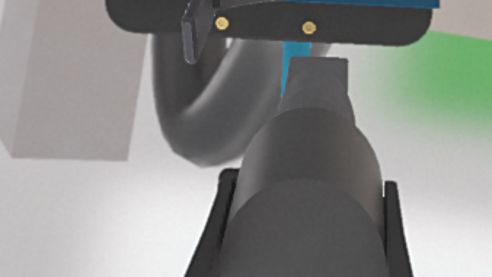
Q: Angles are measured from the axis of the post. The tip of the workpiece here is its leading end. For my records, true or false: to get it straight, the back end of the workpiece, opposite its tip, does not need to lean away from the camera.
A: False
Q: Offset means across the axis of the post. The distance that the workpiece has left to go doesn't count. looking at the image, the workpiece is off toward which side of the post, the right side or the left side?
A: the right side
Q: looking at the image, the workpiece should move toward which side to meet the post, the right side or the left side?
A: the left side
